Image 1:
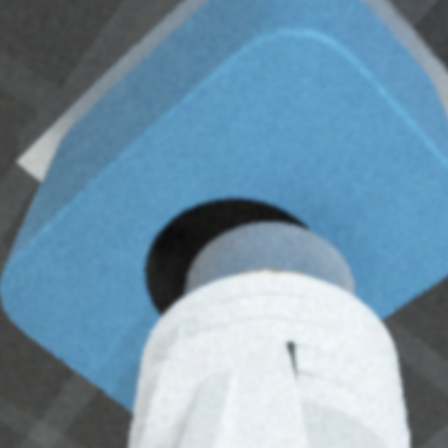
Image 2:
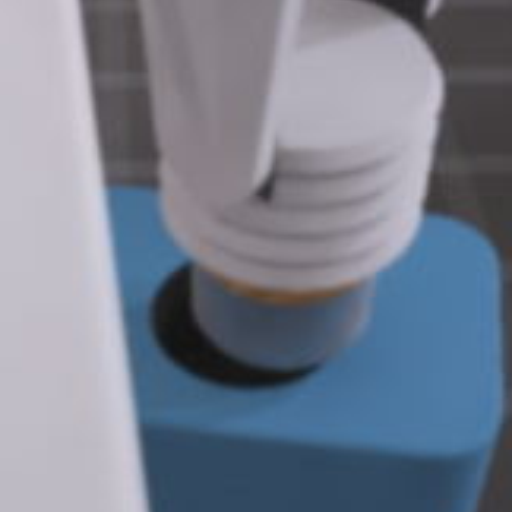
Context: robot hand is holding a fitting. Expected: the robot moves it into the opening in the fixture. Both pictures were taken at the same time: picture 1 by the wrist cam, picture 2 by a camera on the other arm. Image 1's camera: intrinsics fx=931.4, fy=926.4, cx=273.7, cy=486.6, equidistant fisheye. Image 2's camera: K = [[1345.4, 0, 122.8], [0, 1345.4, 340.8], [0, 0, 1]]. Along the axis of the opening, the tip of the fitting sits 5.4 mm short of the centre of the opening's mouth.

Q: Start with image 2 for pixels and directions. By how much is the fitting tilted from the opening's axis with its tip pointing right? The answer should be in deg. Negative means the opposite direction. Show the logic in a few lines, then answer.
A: Tip at (280, 306)
30 mm back along its center line: (294, 139)
If it were straight, that would be at (295, 138)
The difference has a component of 1.3 px left
At about 8.12 px/mm, that's 1.3 / 8.12 = 0.2 mm
Its rear end leans asin(0.2 / 30) = 0° that way
Answer: 0

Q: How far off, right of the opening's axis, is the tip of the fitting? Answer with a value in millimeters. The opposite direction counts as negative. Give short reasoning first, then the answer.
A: Tip at (280, 306), opening at (246, 315)
Gap along the axis ≈ 5.4 mm
Pushed straight in, it lands at (277, 332)
Its miss has a component of 32.4 px right
Scale that way ≈ 6.97 px/mm
Offset = 32.4 / 6.97 = 4.6 mm
Answer: 4.6

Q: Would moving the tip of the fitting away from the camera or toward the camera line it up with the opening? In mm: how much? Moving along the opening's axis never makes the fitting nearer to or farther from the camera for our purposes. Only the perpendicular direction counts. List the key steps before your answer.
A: Image 2: tip at (280, 306), opening at (246, 315)
Image 1: tip at (270, 290), opening at (235, 277)
Let g be the gap along the axis, d the offset away from image 2's camera, and s the offset to the right in image 2
s ≈ 4.7 mm
In image 2 it looks 1.7 mm out along the axis: 0.69 g + 0.72 d - 0.01 s = 1.7
In image 1 it looks 1.6 mm out along the axis: 0.55 g - 0.55 d - 0.63 s = 1.6
Solving: g = 5.5 mm, d = -2.8 mm
Answer: away, 2.8 mm
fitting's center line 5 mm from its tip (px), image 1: (270, 310)
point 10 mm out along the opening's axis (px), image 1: (233, 315)
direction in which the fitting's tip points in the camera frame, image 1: [0.00, -0.73, 0.68]
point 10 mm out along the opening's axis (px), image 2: (249, 266)
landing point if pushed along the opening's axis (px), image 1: (270, 270)
